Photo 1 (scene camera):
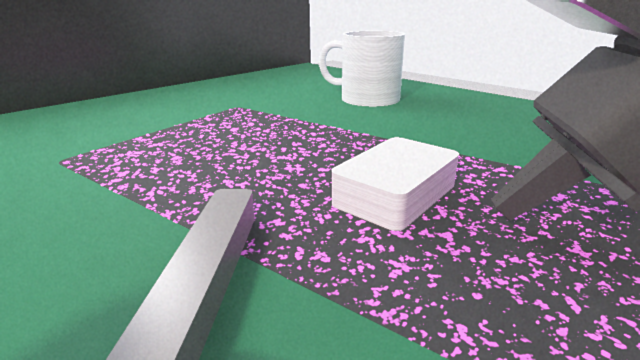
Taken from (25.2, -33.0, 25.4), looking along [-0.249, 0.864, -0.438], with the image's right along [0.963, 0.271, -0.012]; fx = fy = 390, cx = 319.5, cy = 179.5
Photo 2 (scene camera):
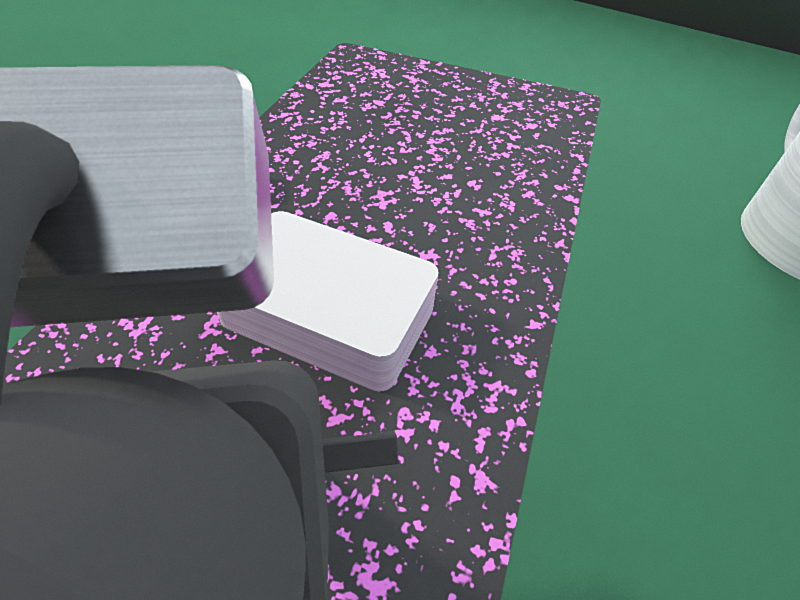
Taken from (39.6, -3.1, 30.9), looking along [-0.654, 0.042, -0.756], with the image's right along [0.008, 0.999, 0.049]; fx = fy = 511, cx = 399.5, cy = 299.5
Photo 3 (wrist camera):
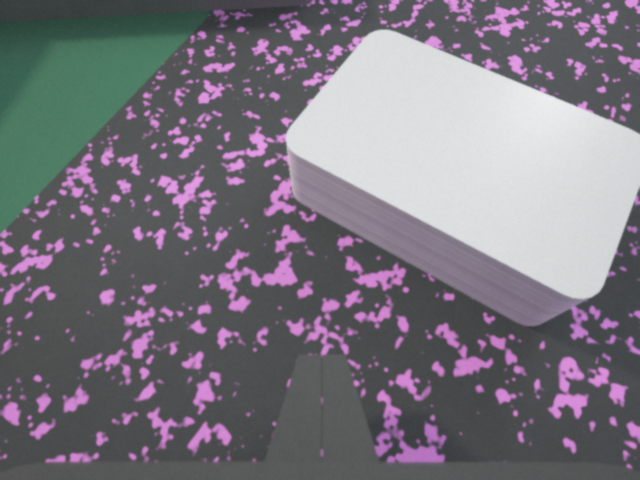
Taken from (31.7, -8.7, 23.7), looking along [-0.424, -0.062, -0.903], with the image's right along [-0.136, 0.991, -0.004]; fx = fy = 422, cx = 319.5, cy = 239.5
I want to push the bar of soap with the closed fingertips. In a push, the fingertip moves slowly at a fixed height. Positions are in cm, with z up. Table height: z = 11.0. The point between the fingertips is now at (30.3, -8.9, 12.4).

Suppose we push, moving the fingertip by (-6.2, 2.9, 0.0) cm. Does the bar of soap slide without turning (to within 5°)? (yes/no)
yes

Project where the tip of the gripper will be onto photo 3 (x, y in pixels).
(439, 187)

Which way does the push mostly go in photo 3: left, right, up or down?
up

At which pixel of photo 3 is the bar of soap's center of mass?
(452, 169)

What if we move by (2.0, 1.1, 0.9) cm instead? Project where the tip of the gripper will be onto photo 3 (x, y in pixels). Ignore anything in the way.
(360, 474)

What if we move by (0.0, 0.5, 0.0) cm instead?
(340, 379)

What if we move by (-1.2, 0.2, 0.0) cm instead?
(334, 332)

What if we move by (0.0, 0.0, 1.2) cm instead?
(321, 370)
